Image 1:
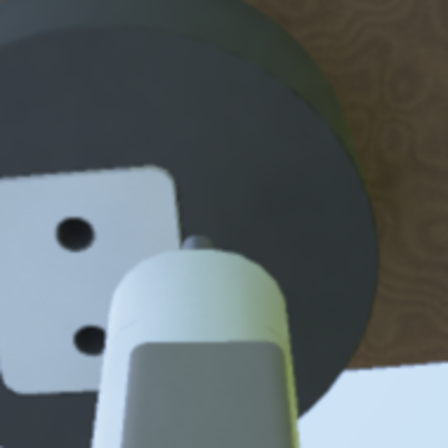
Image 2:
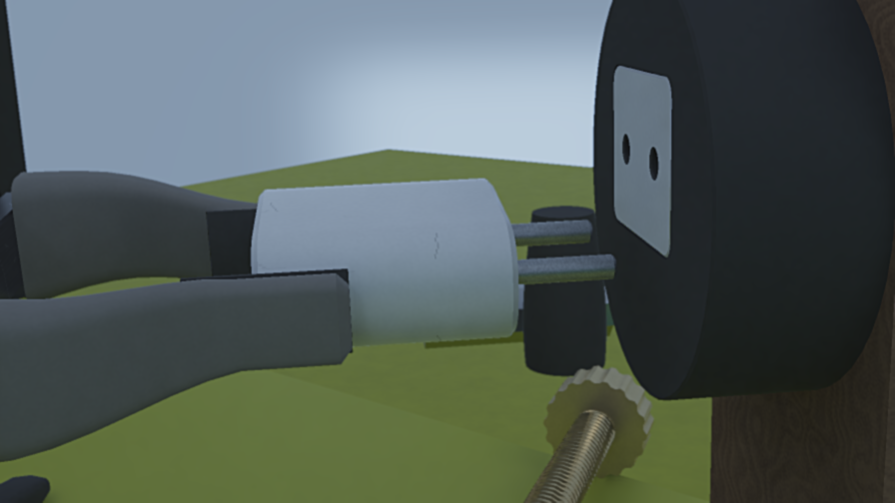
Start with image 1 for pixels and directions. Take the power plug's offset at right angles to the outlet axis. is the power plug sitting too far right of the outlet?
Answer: yes
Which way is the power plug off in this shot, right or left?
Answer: It's off to the right.
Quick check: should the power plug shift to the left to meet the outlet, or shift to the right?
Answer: It should shift to the left.
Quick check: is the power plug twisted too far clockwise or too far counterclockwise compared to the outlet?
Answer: clockwise
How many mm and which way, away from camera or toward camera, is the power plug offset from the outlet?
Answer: 3.7 mm toward the camera.
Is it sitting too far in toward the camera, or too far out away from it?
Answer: Too far in toward the camera
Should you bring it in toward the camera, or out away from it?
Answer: Out away from it
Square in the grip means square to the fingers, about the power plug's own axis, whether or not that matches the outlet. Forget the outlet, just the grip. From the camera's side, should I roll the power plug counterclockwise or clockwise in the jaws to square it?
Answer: counterclockwise
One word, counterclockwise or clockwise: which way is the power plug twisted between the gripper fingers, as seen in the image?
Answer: clockwise
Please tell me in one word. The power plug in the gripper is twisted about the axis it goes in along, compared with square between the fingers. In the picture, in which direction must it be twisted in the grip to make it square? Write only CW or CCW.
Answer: CCW
